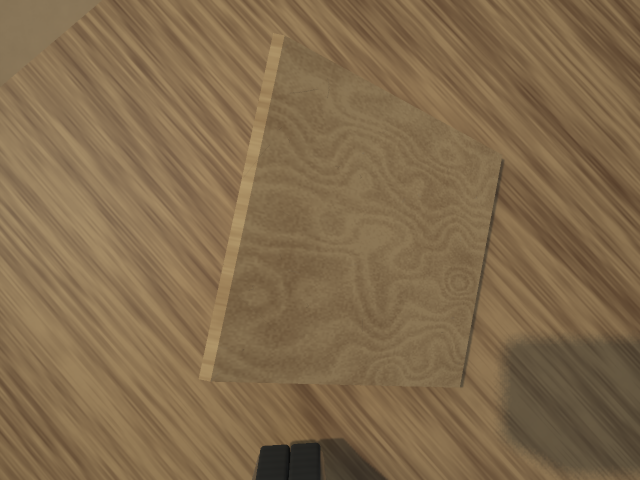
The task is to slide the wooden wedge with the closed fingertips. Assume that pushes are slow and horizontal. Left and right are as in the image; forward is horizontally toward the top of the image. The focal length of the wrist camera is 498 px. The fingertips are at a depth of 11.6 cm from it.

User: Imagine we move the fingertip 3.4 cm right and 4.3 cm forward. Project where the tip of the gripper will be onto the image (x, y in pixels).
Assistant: (434, 286)

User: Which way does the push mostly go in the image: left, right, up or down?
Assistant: up

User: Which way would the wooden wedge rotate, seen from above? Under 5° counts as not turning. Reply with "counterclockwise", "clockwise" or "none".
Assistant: counterclockwise

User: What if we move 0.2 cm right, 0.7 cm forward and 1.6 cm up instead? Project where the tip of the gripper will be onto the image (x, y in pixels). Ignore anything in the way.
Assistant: (297, 467)

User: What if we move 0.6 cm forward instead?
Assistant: (292, 448)
